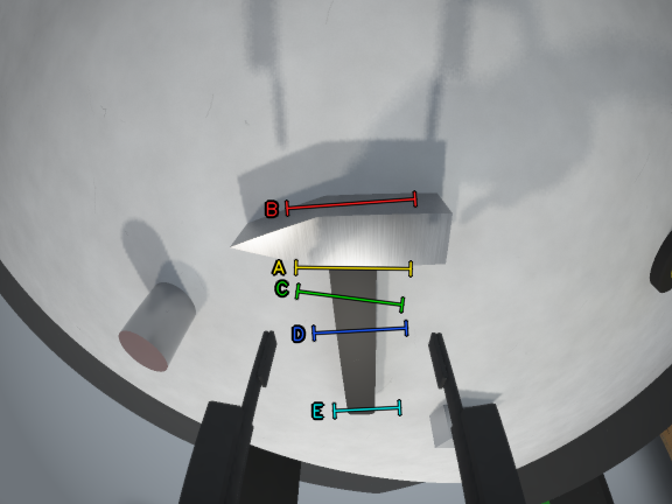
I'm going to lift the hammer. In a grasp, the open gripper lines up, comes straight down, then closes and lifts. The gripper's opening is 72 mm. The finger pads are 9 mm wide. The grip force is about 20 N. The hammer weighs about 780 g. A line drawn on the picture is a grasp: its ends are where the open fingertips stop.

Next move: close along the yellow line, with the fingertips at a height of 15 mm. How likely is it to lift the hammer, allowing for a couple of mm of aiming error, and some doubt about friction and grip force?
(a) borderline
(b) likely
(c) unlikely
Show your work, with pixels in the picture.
Open fingertips: (296, 267) and (410, 268)
Way in: clear.
The fingers overlap it by 9 mm from their tips.
Width at the pads: 28 mm
Once gripped, the pads press on it head-on.
Weight: about 780 g
Center of mass: (358, 245), 17 mm horizontally from the middle of where it's gripped
The pads can hold that.
Answer: b
